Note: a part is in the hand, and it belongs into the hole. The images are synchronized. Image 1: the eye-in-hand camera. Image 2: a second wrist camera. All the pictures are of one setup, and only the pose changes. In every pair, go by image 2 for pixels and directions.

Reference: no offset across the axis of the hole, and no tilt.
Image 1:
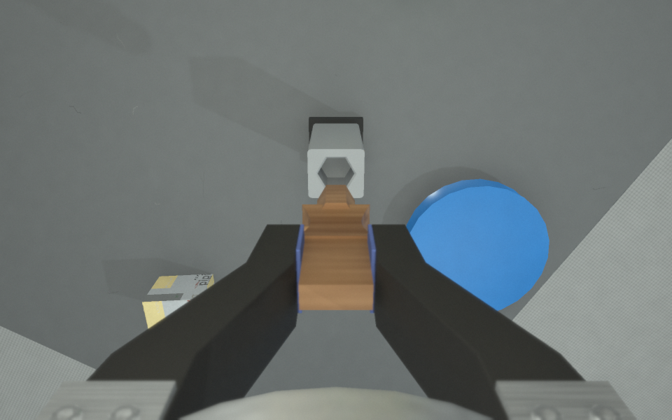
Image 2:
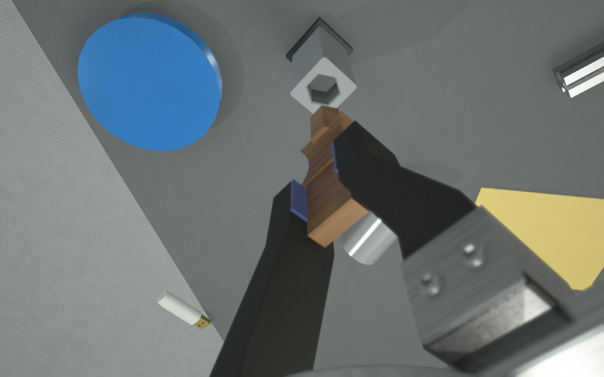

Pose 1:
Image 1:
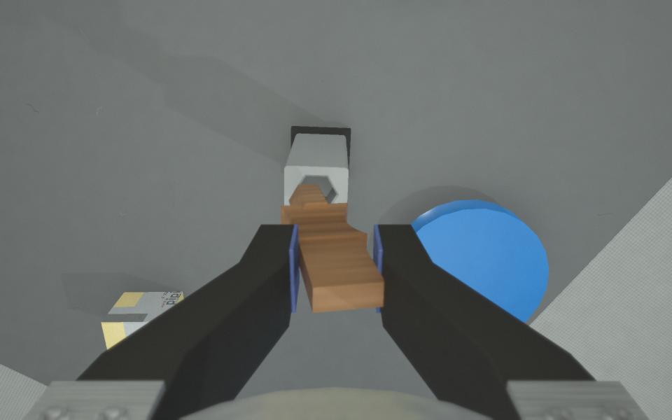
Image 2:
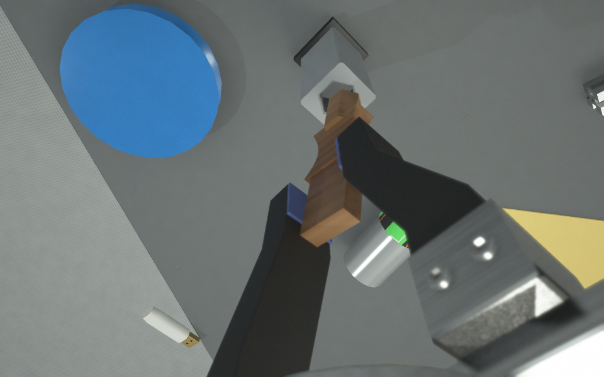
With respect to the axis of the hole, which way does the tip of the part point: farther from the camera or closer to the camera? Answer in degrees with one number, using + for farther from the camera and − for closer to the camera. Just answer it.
-6.4

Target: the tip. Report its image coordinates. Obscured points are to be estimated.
(345, 103)

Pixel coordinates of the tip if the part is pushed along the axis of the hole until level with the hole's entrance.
(344, 95)

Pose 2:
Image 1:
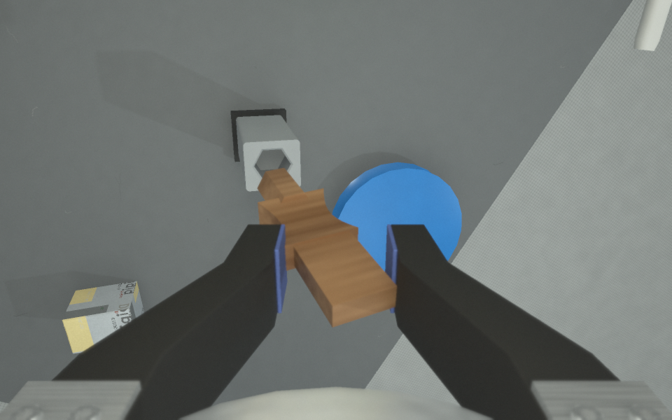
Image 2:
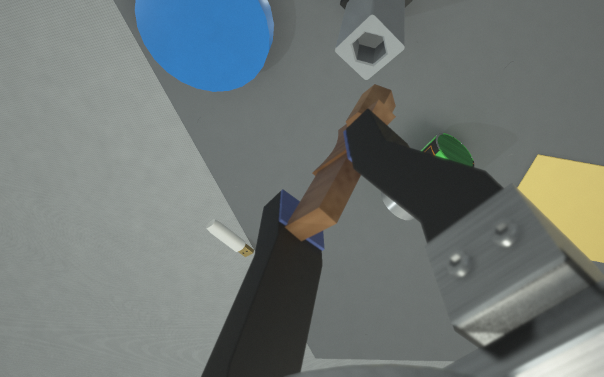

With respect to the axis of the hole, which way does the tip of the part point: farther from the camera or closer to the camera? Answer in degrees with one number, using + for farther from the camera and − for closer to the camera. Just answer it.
-2.4

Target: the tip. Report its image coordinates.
(379, 98)

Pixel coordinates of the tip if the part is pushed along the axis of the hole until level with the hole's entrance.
(383, 51)

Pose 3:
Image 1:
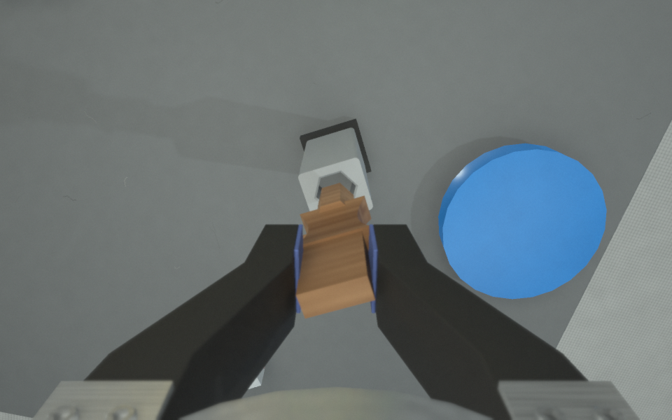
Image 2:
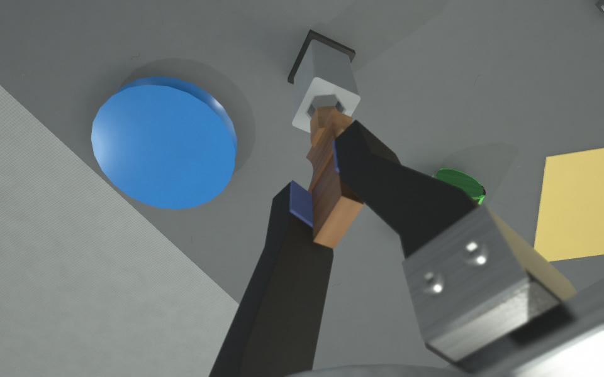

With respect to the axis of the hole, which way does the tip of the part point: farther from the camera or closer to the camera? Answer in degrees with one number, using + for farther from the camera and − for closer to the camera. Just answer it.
0.0

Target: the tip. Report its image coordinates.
(326, 119)

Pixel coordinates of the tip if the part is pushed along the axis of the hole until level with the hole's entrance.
(325, 111)

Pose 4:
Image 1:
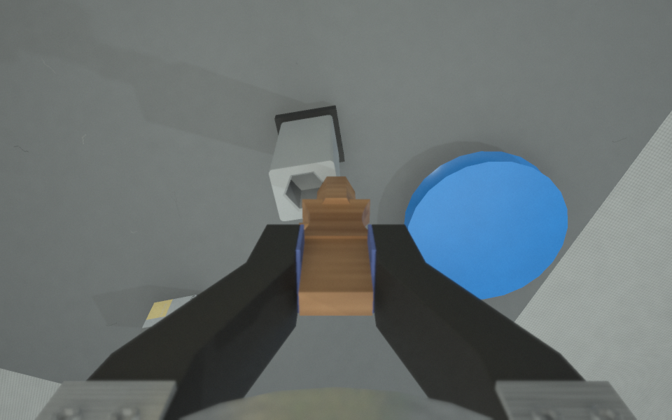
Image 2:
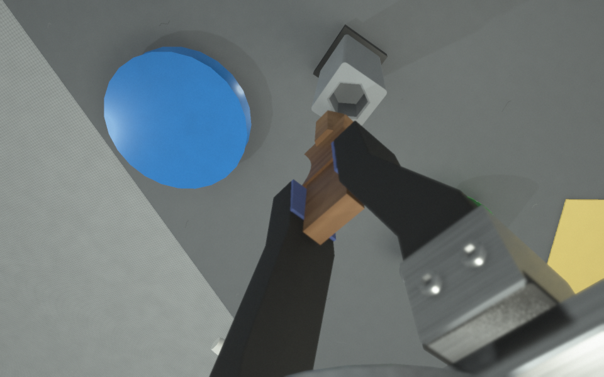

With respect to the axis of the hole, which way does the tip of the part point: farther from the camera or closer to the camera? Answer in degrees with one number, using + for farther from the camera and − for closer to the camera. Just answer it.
-0.8

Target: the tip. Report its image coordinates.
(332, 124)

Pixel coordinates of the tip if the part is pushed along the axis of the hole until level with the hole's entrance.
(332, 122)
